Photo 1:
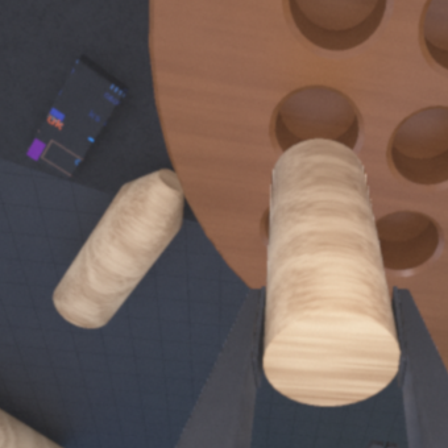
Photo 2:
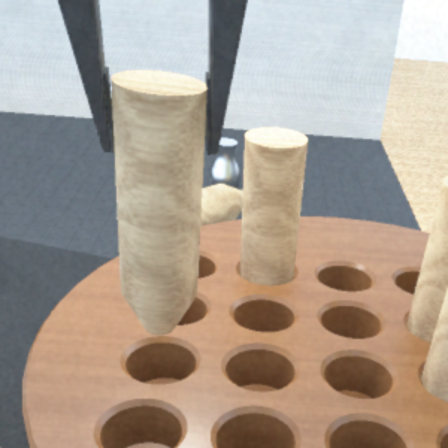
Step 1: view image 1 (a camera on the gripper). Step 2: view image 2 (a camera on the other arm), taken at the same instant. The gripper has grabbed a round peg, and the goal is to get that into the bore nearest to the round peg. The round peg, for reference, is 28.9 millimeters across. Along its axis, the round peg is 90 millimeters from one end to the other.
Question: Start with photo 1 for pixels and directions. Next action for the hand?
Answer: Swing the round peg's tail end 3° left, pivoting on its tip. Then push it straight in.
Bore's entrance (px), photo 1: (316,133)
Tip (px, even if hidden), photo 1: (316,156)
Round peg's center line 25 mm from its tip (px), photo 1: (319,197)
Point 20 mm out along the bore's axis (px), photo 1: (315,161)
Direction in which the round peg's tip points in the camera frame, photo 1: [-0.05, -0.69, 0.72]
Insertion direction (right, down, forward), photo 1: [0.00, -0.69, 0.72]
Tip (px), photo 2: (159,326)
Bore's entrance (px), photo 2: (161,359)
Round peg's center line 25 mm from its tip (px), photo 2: (159,271)
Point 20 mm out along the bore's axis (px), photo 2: (158,319)
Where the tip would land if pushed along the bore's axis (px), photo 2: (161,359)
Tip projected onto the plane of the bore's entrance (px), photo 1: (317,133)
